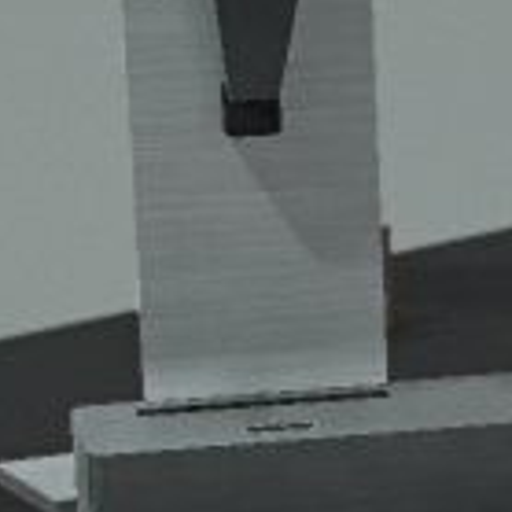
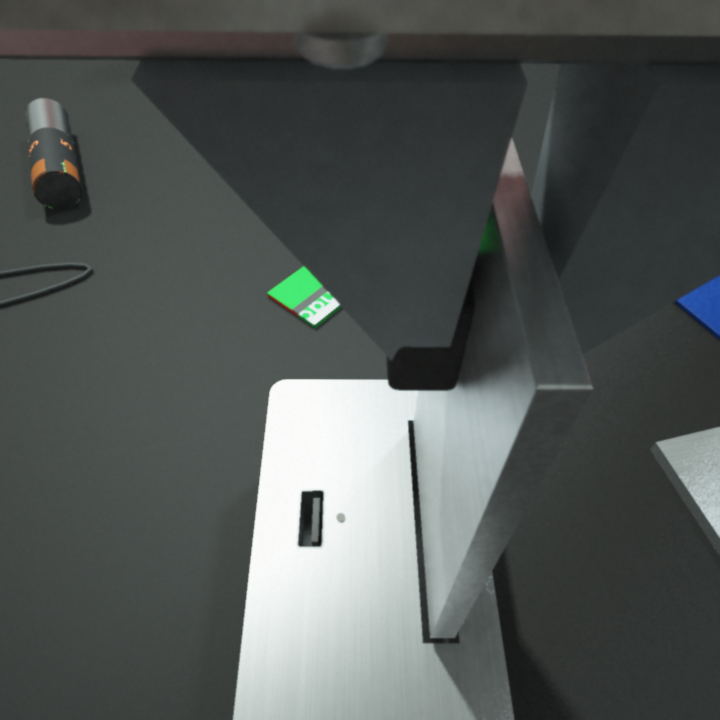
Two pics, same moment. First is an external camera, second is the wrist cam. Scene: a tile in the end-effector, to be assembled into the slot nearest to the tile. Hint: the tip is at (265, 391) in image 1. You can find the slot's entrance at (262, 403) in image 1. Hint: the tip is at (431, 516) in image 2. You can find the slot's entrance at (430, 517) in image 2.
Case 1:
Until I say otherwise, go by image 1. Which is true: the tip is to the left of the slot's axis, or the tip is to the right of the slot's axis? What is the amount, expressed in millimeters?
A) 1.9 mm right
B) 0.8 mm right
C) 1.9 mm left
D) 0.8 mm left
B
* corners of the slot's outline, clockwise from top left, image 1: (133, 410), (384, 390), (390, 396), (137, 416)
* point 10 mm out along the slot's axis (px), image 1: (259, 351)
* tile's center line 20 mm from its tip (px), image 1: (260, 287)
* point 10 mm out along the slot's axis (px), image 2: (435, 496)
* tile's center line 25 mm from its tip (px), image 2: (447, 456)
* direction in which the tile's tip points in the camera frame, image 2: [-0.01, 0.63, 0.78]
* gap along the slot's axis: 2.3 mm
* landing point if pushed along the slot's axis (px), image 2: (430, 521)
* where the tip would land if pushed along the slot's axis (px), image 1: (266, 403)
